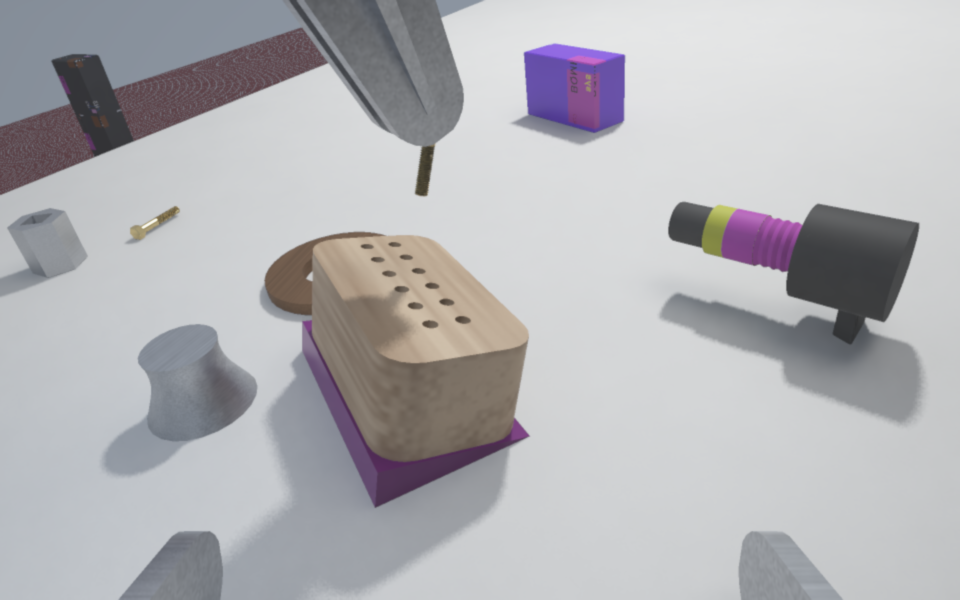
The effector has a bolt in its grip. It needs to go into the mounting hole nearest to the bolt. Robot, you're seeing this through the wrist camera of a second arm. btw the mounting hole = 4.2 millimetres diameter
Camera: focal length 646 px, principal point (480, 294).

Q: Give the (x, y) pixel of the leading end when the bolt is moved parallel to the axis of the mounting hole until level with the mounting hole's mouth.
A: (414, 272)

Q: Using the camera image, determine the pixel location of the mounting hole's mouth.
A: (418, 271)

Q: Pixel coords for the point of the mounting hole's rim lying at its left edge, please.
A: (411, 270)

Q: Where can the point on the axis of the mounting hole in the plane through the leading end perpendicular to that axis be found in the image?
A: (425, 193)

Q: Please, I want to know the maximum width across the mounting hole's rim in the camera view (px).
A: 14 px

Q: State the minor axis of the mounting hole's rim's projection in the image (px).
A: 6 px

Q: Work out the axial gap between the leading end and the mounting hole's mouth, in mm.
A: 24 mm

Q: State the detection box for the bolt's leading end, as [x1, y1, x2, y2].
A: [413, 192, 428, 196]

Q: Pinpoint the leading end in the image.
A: (421, 194)

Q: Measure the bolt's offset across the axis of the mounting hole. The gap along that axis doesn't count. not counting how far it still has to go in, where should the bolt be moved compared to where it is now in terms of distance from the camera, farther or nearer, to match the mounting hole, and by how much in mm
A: farther, 1 mm

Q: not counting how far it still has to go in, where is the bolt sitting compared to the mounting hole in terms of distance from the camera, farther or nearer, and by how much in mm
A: nearer, 1 mm

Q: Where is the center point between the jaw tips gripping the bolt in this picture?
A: (429, 129)

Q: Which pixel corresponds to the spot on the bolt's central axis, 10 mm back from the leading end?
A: (426, 159)

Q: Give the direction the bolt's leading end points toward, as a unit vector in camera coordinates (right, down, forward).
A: [-0.18, 0.90, 0.40]

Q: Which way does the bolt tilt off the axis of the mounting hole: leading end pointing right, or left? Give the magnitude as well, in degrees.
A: left, 3°
